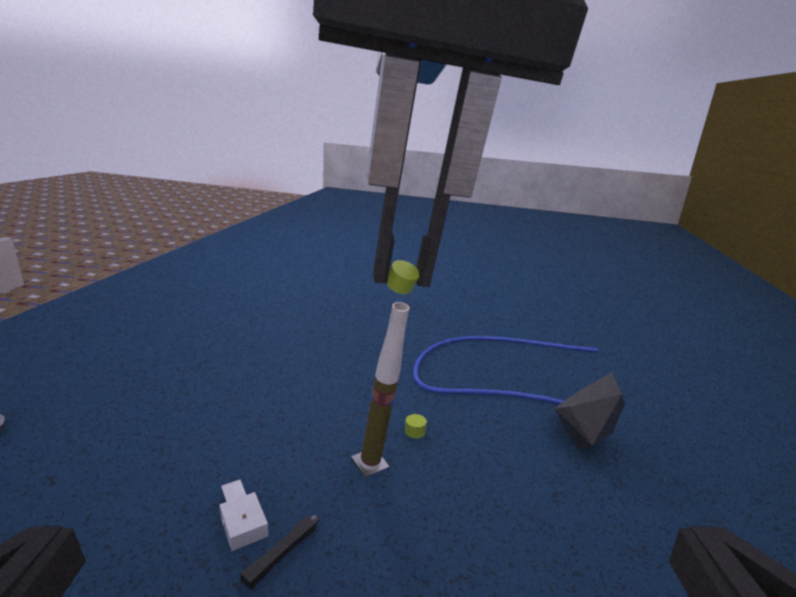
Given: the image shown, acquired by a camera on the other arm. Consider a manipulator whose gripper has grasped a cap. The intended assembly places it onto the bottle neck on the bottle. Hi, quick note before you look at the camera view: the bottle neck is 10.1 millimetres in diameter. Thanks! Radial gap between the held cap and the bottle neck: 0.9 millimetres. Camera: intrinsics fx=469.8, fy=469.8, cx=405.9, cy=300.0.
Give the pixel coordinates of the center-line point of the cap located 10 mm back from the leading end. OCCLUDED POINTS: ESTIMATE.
(405, 271)
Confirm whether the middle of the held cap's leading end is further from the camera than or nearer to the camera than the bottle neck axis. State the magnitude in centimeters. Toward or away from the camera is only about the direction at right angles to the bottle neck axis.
Further, 0.11 cm
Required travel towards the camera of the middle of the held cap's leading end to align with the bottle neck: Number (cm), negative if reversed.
0.11
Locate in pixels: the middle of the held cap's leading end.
(398, 284)
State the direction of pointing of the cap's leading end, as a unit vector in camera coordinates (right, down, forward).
[-0.37, 0.71, 0.59]
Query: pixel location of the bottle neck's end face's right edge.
(409, 308)
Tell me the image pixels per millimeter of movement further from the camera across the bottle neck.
0.9
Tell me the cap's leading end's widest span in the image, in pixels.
29 px
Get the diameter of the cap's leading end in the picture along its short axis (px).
16 px
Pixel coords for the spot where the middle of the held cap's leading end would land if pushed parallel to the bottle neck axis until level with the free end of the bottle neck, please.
(395, 304)
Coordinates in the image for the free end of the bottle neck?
(401, 306)
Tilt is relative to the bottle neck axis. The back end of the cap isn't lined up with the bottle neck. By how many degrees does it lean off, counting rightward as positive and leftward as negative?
+13°
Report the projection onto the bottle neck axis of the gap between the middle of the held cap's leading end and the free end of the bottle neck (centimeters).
1.36 cm
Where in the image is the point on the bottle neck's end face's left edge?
(392, 304)
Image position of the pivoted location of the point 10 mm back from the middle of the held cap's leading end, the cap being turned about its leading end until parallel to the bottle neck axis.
(401, 269)
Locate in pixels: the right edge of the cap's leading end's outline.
(412, 289)
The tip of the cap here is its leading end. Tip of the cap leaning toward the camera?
No
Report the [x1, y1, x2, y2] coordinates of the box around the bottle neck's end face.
[392, 302, 409, 311]
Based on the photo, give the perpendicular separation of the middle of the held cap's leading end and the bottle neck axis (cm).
0.38 cm
